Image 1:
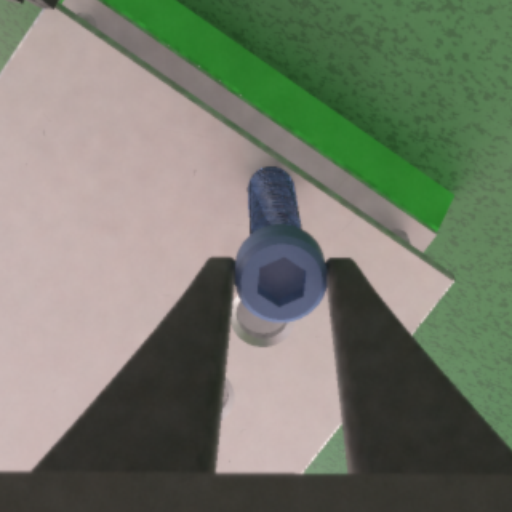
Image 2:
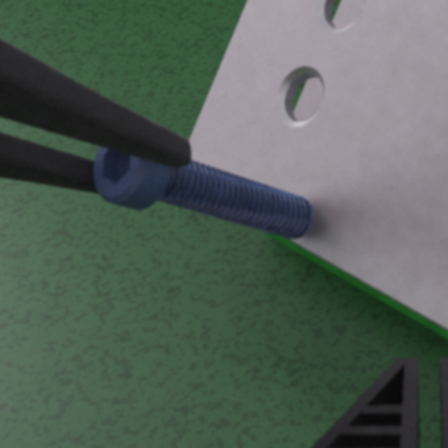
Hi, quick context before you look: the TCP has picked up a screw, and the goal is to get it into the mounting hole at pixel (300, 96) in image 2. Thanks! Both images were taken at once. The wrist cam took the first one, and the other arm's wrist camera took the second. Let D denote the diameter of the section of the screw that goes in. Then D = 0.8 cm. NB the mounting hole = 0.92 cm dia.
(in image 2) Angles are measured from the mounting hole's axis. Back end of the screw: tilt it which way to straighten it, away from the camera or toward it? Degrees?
Toward the camera, 3°

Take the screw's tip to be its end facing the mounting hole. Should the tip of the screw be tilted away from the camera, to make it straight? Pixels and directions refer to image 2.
Yes

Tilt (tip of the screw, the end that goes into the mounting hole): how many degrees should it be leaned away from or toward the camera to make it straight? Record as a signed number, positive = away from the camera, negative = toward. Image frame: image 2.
3°

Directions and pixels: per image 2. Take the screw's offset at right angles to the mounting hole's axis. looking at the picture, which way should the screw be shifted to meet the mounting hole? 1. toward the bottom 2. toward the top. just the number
2

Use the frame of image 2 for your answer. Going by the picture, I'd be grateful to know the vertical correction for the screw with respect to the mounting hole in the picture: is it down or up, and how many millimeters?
Up, 20.9 mm

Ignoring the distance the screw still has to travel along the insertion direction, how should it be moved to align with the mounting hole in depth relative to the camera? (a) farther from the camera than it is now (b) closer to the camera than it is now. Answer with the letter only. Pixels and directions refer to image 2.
a

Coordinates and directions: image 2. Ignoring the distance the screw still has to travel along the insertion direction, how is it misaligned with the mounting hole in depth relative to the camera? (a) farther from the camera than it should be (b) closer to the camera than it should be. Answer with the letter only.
b
